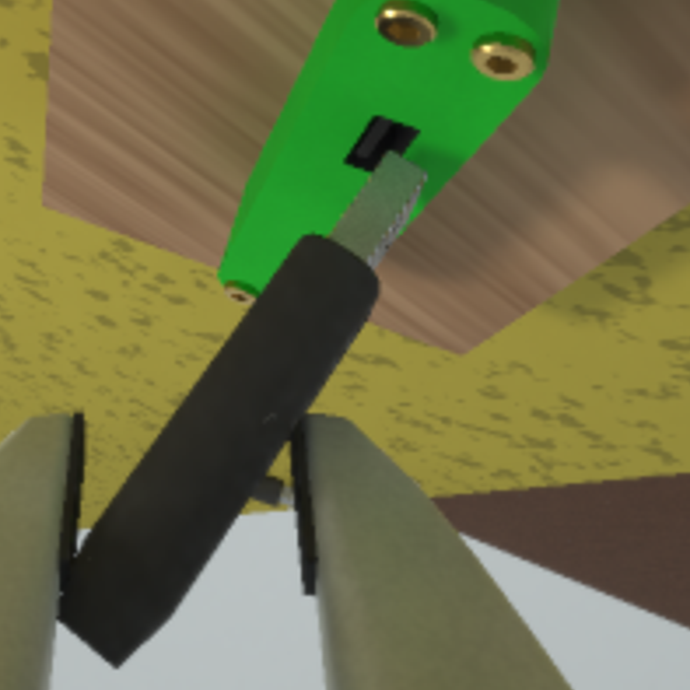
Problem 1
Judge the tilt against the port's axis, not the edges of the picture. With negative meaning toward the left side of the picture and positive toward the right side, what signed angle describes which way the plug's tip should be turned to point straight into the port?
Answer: -18°
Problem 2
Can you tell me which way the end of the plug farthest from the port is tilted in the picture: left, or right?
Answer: Left
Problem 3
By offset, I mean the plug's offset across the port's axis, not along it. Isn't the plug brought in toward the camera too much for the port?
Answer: No
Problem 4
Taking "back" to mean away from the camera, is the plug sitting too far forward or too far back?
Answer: too far back
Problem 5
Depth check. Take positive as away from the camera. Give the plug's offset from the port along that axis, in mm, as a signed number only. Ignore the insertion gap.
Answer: +2.6
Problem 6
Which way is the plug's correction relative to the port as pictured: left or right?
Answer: Left
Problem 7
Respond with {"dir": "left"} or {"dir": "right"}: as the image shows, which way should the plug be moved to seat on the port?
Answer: {"dir": "left"}
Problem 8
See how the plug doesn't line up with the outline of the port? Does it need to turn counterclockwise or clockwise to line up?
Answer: clockwise
